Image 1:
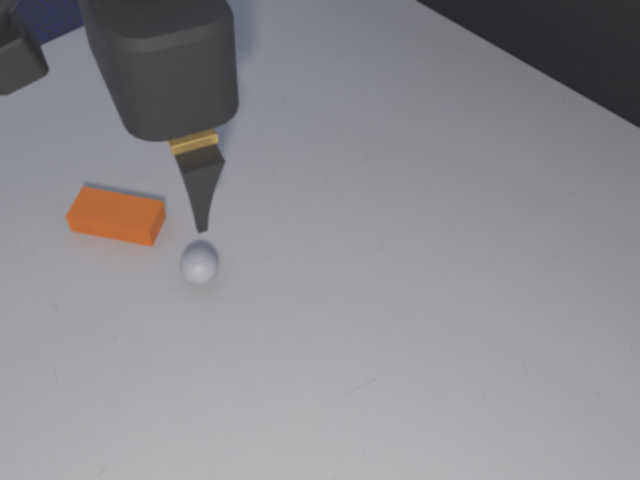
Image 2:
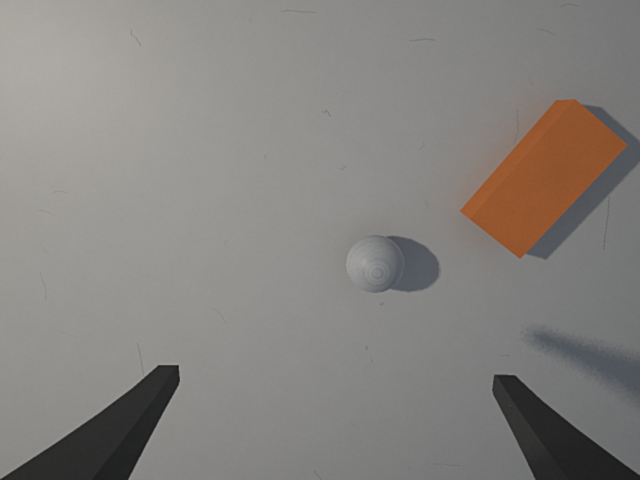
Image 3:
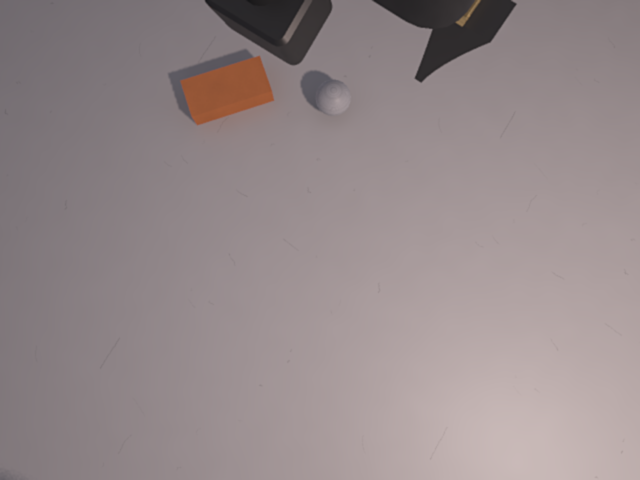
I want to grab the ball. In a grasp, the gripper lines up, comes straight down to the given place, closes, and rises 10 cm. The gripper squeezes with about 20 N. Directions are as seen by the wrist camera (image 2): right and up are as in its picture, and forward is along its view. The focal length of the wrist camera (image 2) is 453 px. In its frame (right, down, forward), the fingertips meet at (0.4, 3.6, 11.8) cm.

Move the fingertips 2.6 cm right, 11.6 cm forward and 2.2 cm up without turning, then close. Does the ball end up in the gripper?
Yes.
